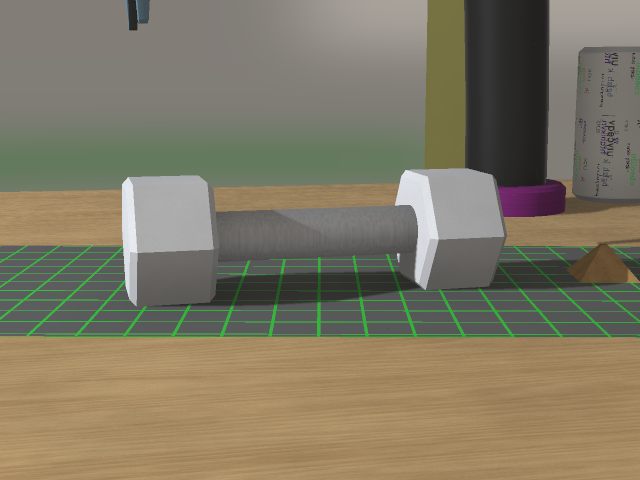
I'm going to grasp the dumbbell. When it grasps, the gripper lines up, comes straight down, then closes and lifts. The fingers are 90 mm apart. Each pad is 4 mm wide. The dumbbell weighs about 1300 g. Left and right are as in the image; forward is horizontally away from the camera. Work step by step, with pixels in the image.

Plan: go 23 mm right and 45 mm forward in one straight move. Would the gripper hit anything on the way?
Path of the gripper's tip: (137, 27) to (200, 30)
Height above the table: 125 mm to 125 mm
Nothing is in the way.
Answer: No.
